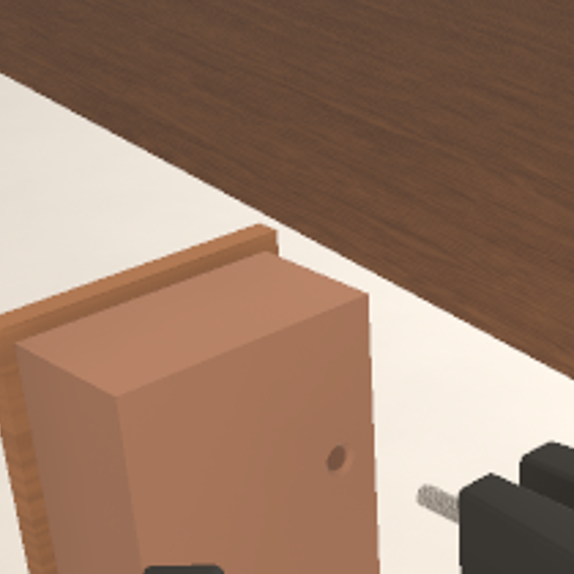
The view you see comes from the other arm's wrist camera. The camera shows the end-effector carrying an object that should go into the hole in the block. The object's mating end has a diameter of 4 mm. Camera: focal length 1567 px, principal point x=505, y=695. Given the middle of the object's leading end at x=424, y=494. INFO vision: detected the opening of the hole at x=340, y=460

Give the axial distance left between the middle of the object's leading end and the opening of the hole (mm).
19.7 mm
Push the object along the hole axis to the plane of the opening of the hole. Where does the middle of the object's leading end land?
x=343, y=453
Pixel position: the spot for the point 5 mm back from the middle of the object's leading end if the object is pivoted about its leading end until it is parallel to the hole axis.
x=445, y=504
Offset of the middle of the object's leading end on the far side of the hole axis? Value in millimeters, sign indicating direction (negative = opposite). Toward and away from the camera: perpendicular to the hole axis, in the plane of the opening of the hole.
0.0
